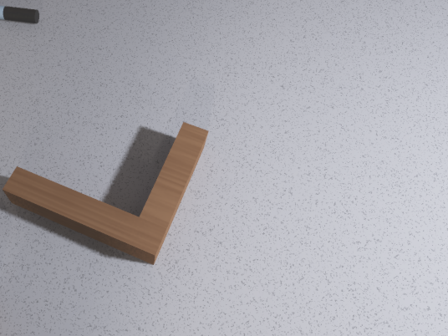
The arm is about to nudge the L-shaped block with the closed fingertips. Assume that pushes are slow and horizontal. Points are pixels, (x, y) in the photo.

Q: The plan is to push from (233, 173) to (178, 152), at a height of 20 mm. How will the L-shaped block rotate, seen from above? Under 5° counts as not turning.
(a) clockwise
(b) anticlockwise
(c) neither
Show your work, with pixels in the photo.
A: In the photo, it goes mostly left.
The center of mass is at (122, 199).
The push's line passes above the center of mass.
Pushing left, above the center of mass, turns it counterclockwise.
Answer: b
